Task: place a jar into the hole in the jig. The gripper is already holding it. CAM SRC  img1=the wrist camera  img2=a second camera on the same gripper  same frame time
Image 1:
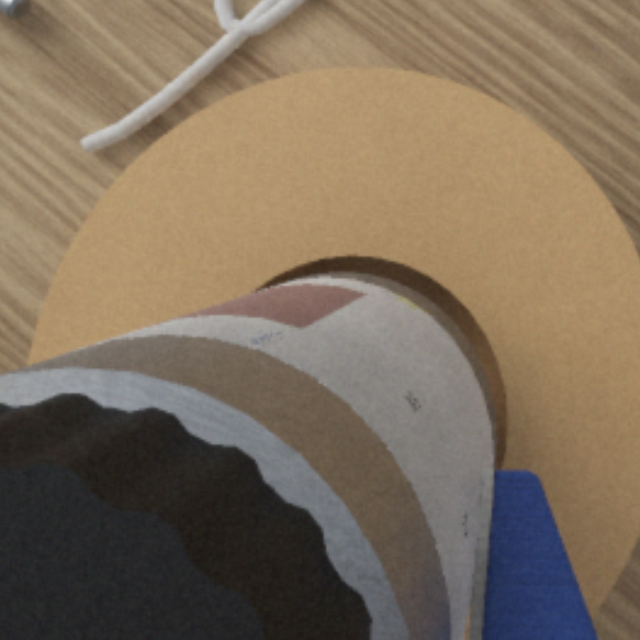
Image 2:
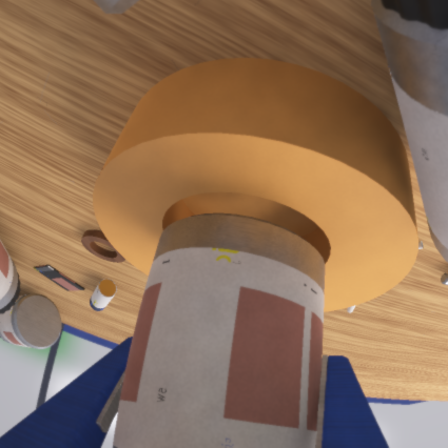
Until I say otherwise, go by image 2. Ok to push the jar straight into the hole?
Yes. It's lined up and straight, so guide it straight in.
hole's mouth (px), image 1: (345, 423)
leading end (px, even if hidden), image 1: (338, 436)
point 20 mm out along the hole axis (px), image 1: (312, 460)
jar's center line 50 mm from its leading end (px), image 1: (216, 577)
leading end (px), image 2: (241, 258)
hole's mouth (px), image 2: (244, 245)
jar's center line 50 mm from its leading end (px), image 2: (220, 411)
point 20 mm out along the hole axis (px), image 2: (235, 300)
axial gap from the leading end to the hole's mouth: 5.2 mm
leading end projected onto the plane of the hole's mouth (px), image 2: (244, 244)
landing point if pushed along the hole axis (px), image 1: (345, 427)
